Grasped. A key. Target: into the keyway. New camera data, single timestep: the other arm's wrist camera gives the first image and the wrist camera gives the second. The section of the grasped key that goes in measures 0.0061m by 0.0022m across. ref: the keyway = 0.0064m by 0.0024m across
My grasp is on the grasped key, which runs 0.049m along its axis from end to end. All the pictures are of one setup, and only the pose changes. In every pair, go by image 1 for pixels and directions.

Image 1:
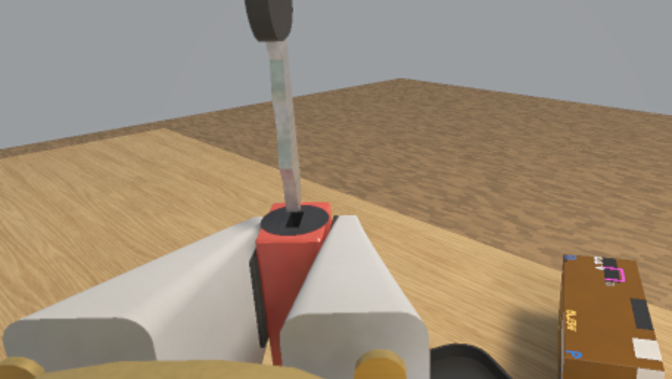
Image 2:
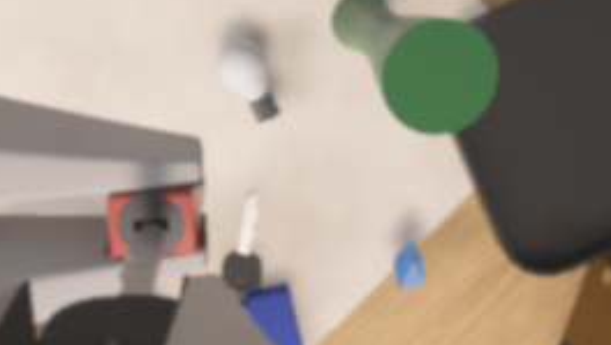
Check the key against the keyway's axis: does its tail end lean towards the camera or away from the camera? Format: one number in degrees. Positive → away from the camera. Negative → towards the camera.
0

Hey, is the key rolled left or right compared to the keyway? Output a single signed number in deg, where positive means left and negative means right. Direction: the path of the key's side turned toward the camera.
0

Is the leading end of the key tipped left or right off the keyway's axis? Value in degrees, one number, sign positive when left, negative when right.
0

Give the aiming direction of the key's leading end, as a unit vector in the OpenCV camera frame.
[0.02, 0.91, 0.41]

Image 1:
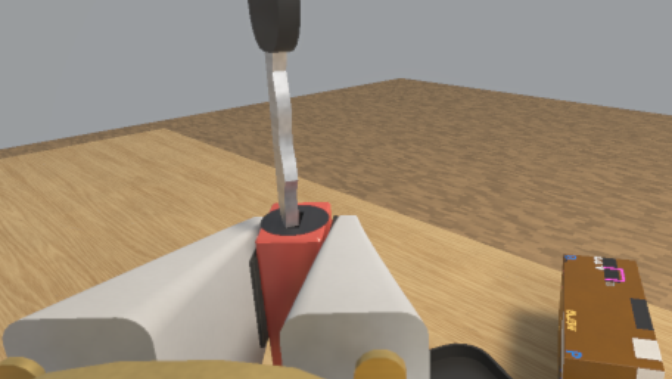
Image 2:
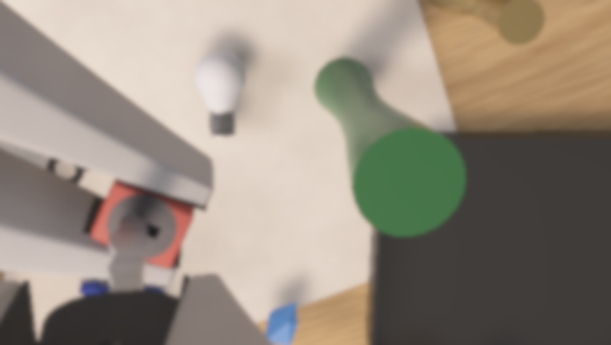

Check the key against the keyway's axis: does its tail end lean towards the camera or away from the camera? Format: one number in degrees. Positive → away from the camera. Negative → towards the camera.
5

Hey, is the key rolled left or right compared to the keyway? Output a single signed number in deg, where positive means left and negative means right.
-26

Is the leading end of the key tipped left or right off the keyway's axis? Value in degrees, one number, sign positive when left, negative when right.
1

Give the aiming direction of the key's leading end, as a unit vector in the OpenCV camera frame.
[0.01, 0.95, 0.32]

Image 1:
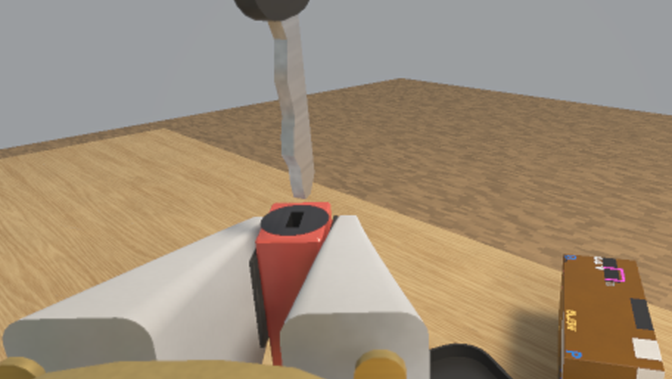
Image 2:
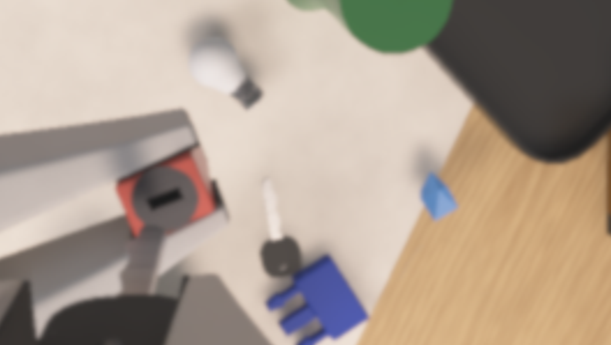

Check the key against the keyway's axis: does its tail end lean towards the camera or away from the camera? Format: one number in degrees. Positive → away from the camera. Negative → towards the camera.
-5

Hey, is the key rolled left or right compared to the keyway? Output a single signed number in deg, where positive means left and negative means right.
18

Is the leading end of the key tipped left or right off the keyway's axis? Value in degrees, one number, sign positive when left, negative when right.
-1

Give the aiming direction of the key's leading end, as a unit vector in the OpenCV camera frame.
[0.01, 0.87, 0.49]
